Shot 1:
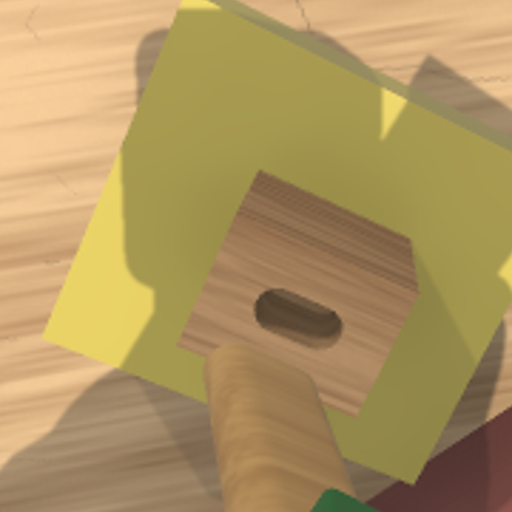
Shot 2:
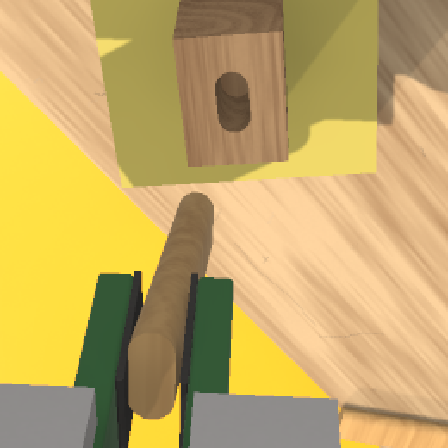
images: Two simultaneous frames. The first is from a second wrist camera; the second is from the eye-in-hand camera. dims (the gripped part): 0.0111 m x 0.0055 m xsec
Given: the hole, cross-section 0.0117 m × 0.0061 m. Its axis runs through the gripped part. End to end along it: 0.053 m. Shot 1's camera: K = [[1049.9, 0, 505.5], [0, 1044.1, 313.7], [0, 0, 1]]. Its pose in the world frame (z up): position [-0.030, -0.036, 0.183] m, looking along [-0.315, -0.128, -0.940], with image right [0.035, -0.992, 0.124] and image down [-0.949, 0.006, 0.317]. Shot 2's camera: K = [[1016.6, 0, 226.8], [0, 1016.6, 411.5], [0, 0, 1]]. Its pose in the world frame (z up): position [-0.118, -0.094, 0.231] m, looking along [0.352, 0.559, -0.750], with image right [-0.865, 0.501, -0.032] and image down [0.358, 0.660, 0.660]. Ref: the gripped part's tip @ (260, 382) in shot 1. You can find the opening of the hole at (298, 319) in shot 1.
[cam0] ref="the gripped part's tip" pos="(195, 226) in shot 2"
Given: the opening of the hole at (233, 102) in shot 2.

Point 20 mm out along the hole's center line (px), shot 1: (287, 377)
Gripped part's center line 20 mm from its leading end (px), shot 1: (291, 494)
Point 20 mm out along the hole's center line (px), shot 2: (229, 153)
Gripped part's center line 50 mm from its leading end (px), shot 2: (154, 365)
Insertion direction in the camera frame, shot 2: [0.03, -0.66, 0.75]
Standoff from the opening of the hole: 37 mm
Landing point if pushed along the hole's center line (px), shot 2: (206, 123)
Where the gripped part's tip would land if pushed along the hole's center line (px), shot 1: (288, 272)
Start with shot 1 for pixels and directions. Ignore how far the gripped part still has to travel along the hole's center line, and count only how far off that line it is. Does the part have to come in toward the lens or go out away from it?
out
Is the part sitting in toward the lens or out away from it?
in
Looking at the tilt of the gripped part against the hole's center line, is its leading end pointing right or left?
Left
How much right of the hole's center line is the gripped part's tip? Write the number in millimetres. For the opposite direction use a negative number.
-2
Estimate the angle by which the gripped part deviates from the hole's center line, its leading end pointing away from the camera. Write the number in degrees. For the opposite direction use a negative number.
-2
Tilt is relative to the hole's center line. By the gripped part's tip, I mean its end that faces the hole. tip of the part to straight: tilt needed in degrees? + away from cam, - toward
+2°
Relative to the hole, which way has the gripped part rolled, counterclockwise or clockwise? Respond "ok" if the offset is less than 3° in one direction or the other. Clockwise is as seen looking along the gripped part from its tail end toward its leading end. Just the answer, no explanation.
Clockwise
